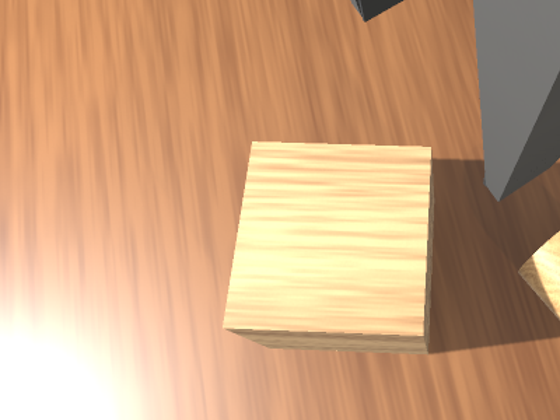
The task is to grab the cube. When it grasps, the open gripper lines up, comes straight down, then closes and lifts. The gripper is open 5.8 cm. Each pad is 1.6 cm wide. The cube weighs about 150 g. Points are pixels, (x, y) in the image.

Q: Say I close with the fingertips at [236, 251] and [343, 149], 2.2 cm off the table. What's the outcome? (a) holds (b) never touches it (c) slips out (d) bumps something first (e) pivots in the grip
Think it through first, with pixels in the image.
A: Way in: clear.
The fingers overlap it by 4.1 cm from their tips.
They meet a corner or a slope.
That's too steep for friction to hold.
Answer: c
